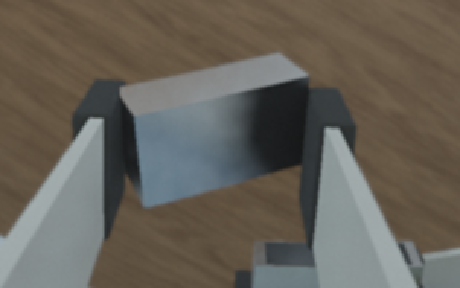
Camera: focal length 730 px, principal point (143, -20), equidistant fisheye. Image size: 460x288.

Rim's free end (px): (337, 254)
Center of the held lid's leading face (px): (217, 171)
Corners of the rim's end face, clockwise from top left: (254, 240), (412, 241), (423, 266), (255, 265)
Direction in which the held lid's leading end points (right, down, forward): [0.09, 0.95, 0.29]
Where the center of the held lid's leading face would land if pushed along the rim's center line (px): (214, 223)

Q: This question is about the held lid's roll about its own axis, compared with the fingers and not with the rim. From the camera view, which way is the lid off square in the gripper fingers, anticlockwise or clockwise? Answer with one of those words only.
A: anticlockwise

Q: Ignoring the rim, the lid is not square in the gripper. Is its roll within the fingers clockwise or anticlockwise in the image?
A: Anticlockwise

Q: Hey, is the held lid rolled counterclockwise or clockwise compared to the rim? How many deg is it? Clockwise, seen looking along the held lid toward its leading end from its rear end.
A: Counterclockwise, 23.3°

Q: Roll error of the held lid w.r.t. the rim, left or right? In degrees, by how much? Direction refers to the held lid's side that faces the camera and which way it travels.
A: Right, 23.3°

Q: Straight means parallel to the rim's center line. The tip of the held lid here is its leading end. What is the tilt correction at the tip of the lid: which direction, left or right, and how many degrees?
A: Left, 4.2°

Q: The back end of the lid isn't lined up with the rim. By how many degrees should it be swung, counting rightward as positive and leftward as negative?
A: +4.2°

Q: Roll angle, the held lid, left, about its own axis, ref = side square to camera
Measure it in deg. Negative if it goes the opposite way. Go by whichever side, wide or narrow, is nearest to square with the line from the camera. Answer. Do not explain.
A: -20.5

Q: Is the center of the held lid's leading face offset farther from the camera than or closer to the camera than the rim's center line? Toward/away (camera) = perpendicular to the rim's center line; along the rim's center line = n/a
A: Farther

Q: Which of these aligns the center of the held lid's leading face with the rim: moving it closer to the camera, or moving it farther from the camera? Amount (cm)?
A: Closer, 1.04 cm

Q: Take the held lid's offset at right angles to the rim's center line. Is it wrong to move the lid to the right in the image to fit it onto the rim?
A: No

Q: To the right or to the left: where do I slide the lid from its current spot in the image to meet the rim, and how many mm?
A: To the right, 27.0 mm

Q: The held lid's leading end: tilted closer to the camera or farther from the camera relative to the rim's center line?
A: Farther
